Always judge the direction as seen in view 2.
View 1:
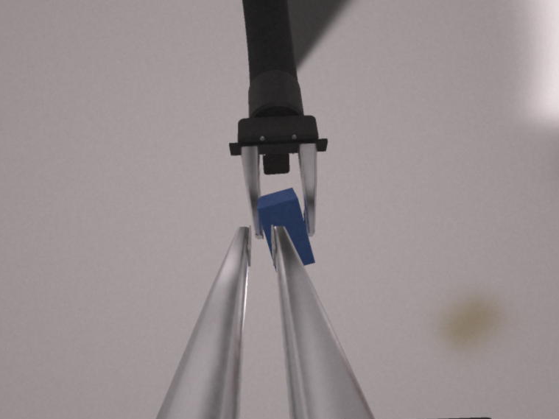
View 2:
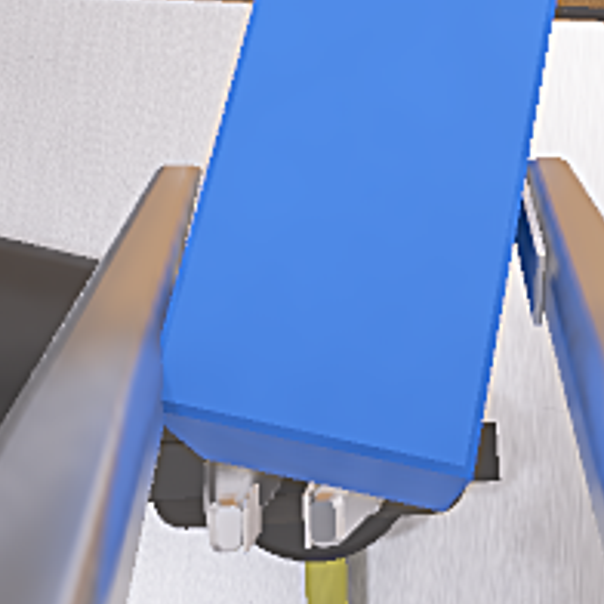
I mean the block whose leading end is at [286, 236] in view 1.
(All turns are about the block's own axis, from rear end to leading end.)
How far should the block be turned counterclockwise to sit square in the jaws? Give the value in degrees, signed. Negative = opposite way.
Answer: 13.3
